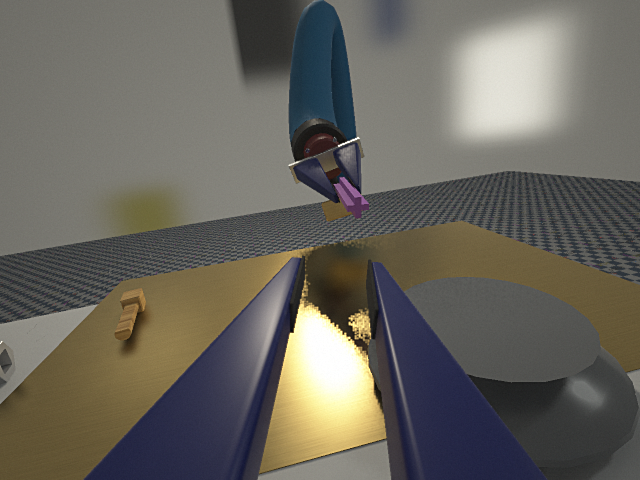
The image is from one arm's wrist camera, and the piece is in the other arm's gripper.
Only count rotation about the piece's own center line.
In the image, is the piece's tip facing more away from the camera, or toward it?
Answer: toward
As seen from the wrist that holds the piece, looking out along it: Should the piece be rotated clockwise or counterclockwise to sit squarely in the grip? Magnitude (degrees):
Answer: clockwise, 16 degrees
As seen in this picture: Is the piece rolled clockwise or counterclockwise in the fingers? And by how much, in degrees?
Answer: clockwise, 16 degrees
